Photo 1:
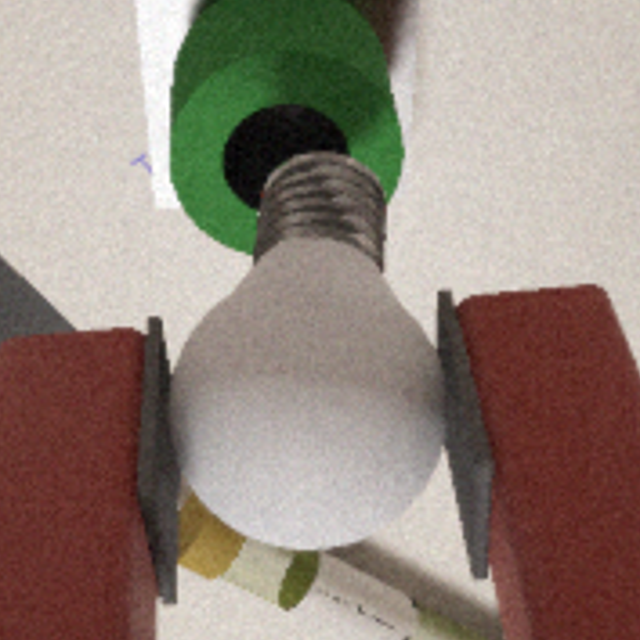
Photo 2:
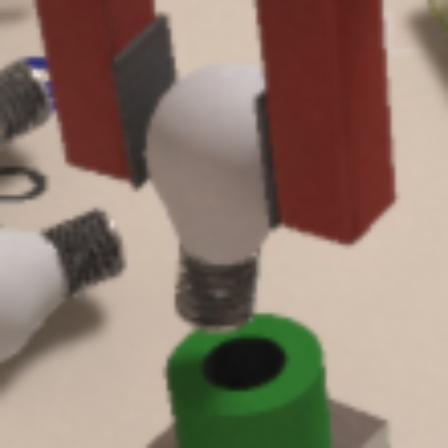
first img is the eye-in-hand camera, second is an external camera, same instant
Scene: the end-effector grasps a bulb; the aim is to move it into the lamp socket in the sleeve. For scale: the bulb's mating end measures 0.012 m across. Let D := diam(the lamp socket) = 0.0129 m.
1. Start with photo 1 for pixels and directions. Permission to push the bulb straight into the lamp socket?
No. Tilt the bulb's rear end 7.4° right and 7.9° to the near side, pivoting on its leading end. Move the bulb 3.2 mm left and 1.1 mm to the far side. Then slide it straight in.
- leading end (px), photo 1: (323,199)
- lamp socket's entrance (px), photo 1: (286,162)
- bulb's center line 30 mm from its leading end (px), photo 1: (304,450)
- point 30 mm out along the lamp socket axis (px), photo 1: (302,350)
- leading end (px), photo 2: (214,310)
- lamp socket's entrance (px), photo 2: (243,363)
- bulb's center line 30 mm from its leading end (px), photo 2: (229,122)
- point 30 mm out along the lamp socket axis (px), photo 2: (221,189)
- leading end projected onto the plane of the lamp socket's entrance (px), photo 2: (221,362)
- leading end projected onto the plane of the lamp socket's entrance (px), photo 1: (317,148)
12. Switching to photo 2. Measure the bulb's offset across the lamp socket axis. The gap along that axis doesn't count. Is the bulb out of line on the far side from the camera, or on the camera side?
On the far side from the camera, 1.1 mm.
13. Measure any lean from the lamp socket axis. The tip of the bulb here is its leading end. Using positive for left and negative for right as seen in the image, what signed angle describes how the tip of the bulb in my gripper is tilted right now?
10.7°
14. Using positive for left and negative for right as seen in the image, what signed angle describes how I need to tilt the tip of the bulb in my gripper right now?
-10.7°
